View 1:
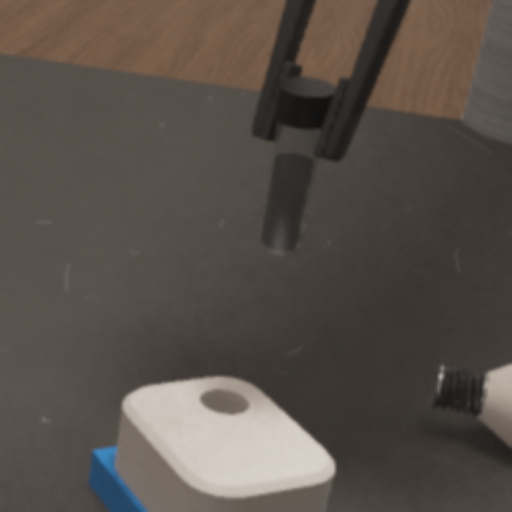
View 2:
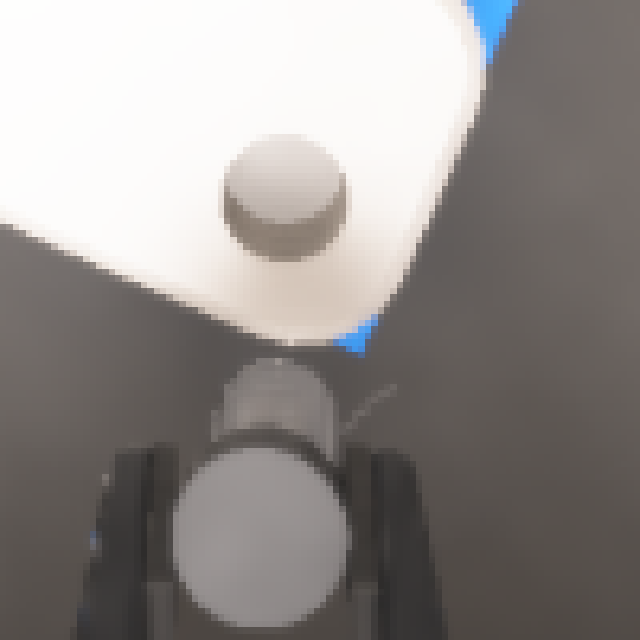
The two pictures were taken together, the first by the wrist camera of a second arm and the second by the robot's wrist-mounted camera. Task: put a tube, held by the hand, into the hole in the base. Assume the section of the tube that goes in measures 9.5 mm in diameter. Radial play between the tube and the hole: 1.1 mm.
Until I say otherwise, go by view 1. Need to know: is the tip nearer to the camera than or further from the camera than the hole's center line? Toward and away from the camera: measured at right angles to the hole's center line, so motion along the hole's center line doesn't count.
further
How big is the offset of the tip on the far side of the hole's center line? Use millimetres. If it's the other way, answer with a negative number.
7.5
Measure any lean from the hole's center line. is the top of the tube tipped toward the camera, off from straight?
yes
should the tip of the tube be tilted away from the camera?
no
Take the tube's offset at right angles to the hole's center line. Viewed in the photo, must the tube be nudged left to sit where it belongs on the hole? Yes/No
Yes
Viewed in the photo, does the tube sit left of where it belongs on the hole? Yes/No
No
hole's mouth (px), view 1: (224, 401)
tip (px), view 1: (278, 246)
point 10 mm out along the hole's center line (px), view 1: (231, 364)
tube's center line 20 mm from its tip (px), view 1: (293, 162)
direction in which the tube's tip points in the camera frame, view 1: [-0.01, 0.83, 0.56]
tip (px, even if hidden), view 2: (277, 420)
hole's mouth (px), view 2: (284, 197)
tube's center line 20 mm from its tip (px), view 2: (268, 479)
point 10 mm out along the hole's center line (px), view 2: (285, 222)
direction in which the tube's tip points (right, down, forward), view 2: [0.06, 0.09, 0.99]
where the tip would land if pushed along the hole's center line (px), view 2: (275, 301)
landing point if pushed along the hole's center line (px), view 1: (250, 390)
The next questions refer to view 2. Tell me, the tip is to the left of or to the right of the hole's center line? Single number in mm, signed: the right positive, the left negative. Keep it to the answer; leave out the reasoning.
-0.8
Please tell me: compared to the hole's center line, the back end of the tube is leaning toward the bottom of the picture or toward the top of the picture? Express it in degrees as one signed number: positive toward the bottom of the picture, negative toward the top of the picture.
-5
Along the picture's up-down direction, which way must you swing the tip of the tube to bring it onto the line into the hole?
Upward
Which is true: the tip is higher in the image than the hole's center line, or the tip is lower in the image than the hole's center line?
lower
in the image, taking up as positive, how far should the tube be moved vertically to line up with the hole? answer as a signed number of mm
+9.2 mm
